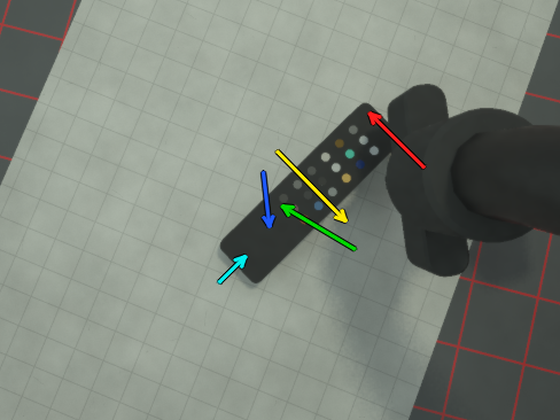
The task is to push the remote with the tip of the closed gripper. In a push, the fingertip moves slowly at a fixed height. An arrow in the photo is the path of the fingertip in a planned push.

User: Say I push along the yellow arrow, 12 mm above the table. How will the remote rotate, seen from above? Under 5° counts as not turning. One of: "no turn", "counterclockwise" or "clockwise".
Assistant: clockwise
